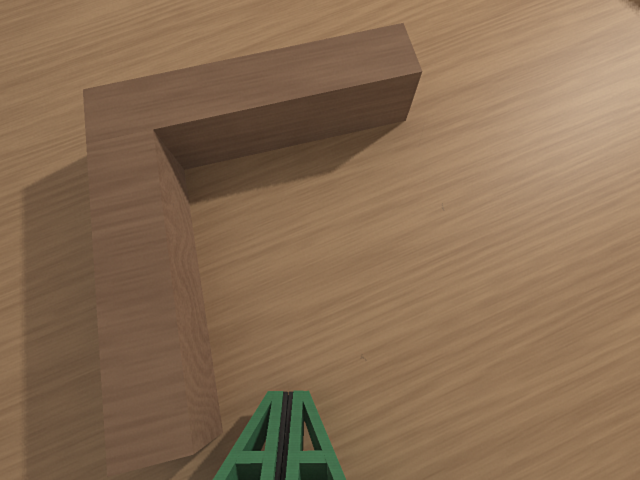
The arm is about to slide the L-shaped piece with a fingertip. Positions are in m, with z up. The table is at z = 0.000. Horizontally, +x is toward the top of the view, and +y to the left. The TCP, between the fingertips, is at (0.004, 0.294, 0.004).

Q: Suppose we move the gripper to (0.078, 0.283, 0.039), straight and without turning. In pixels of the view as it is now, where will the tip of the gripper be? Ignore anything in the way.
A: (332, 61)

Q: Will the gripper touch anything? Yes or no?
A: No
